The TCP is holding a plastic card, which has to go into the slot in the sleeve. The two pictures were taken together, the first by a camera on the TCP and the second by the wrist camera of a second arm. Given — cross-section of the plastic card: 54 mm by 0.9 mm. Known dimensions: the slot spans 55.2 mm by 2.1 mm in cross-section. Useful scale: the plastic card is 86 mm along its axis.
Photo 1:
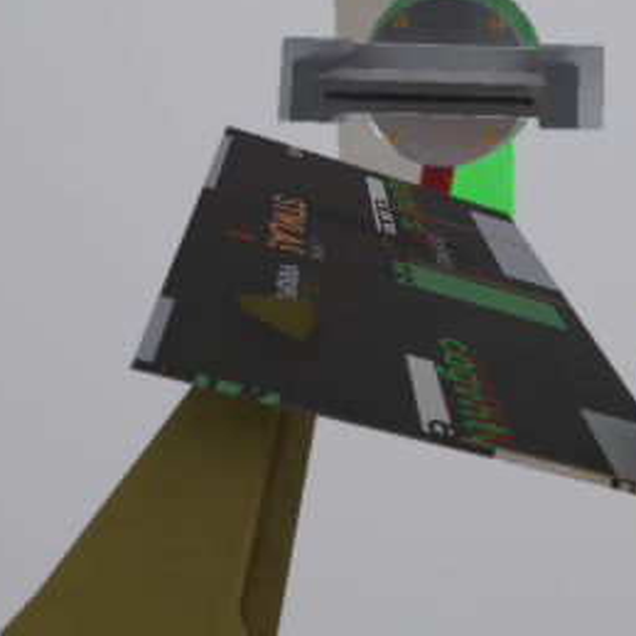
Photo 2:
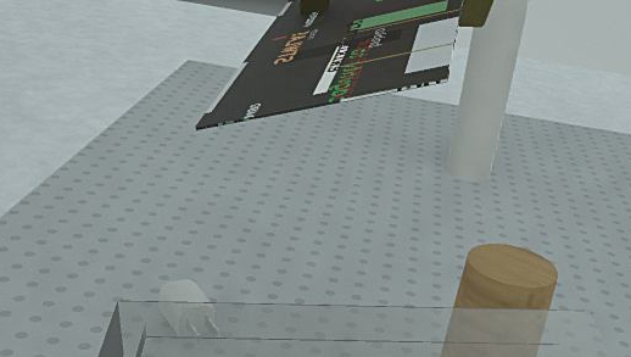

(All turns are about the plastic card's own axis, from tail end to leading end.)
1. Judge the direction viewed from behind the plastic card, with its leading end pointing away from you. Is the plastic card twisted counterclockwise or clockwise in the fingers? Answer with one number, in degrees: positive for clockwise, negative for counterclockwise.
+19
